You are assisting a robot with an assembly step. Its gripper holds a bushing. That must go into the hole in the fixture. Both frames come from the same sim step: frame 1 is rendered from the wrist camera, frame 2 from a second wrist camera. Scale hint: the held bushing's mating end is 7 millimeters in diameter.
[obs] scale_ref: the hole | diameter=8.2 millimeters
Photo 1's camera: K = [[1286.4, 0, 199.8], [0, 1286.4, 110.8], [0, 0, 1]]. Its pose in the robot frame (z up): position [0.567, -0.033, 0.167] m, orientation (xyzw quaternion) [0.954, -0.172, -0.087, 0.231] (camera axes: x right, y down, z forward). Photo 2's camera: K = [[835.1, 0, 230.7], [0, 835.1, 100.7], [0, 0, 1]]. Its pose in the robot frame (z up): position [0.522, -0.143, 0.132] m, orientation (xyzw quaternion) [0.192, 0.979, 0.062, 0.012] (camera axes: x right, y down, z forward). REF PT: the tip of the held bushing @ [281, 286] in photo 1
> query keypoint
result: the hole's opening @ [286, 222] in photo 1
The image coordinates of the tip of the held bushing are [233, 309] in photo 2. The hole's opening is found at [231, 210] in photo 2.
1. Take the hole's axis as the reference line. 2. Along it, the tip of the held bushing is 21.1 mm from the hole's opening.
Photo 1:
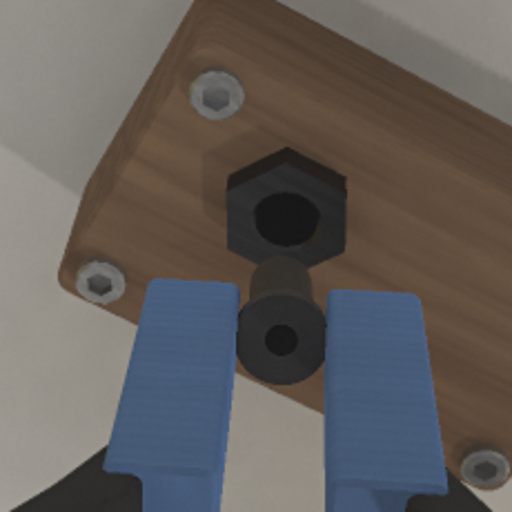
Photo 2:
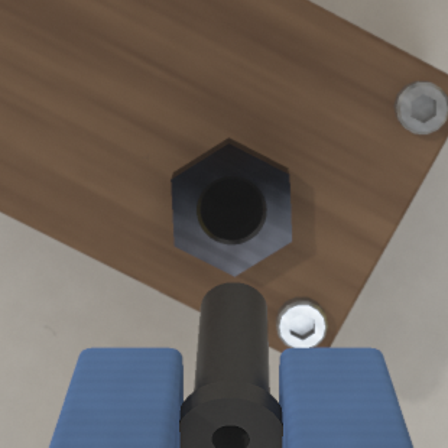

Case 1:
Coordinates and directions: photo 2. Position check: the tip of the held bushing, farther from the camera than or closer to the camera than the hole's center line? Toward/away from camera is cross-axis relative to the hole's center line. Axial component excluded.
farther

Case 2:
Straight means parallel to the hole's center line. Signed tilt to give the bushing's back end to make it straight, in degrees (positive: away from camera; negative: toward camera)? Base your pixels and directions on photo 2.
-18°

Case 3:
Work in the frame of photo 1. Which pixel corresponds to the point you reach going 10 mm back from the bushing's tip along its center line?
[281, 315]

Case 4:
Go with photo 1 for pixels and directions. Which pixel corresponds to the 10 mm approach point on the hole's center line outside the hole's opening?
[283, 266]

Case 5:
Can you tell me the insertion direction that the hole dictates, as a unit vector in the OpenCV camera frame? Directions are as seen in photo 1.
[0.09, -0.47, 0.88]

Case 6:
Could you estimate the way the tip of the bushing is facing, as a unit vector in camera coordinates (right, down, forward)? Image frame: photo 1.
[0.06, -0.18, 0.98]

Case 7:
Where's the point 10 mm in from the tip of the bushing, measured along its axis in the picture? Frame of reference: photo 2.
[232, 378]

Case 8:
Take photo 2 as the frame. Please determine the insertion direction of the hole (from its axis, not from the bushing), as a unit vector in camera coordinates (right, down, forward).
[0.00, -0.13, 0.99]

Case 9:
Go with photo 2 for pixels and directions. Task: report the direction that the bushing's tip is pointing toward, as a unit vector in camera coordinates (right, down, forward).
[0.02, -0.42, 0.91]

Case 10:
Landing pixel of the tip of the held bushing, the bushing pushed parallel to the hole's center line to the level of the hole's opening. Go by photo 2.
[233, 249]

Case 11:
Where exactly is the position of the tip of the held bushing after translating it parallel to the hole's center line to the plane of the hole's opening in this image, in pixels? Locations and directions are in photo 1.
[286, 188]
